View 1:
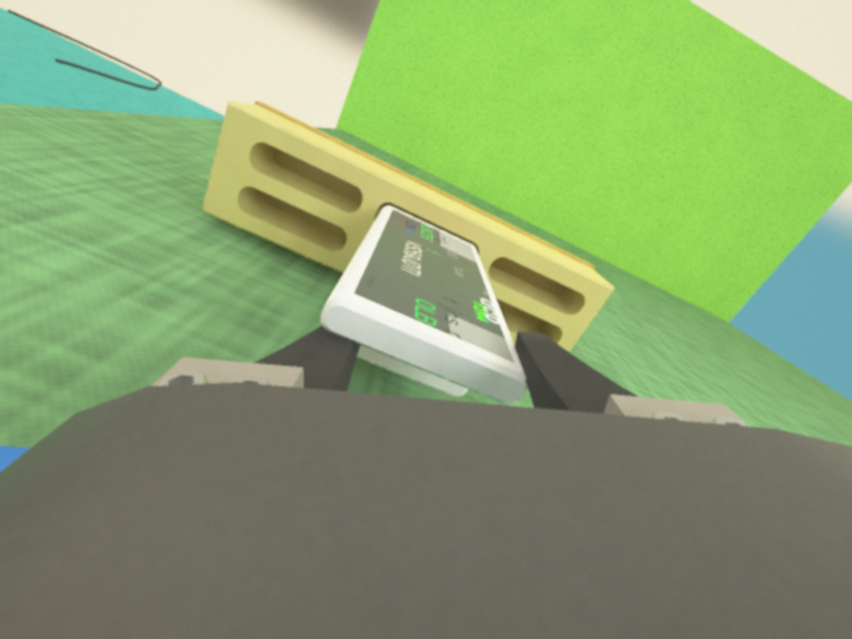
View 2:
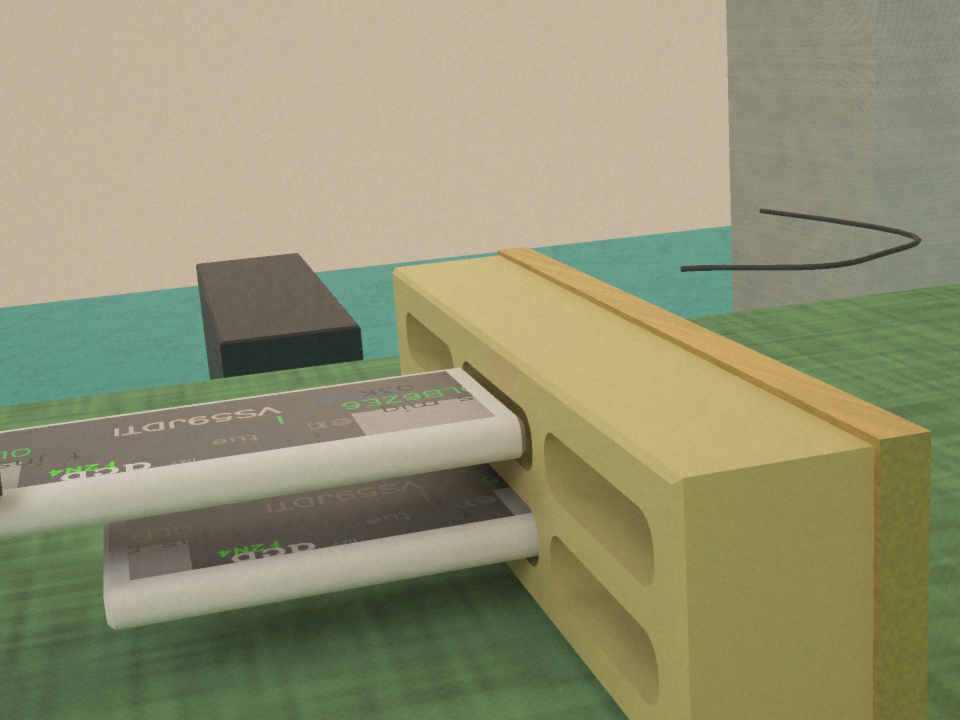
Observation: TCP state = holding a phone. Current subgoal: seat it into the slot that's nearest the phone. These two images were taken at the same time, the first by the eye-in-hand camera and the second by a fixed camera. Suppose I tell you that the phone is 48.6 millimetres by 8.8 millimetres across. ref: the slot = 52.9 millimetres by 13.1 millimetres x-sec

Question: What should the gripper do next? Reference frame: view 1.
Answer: It's lined up and straight, so slide it straight in.
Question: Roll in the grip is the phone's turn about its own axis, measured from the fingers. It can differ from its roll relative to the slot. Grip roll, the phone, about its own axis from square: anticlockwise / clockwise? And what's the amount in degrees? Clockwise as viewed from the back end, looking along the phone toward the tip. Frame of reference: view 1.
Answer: Clockwise, 20°
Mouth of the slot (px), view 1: [427, 235]
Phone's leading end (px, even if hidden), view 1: [428, 233]
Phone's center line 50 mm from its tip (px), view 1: [428, 266]
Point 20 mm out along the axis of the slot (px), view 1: [427, 246]
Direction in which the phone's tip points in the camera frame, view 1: [0.02, -0.40, 0.92]
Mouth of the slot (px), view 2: [494, 412]
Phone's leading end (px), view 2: [492, 408]
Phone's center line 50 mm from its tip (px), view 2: [259, 443]
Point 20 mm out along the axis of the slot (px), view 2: [403, 425]
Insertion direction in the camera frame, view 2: [0.96, -0.13, 0.25]
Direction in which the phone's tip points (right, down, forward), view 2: [0.96, -0.13, 0.25]
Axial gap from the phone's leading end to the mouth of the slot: 0.2 mm
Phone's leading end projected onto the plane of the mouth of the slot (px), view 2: [494, 408]
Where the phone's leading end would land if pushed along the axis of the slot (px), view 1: [428, 233]
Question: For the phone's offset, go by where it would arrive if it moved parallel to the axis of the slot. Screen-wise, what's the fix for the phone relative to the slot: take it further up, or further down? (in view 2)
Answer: Take it further down on the screen.
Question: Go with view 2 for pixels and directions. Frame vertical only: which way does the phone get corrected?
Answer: Toward the bottom
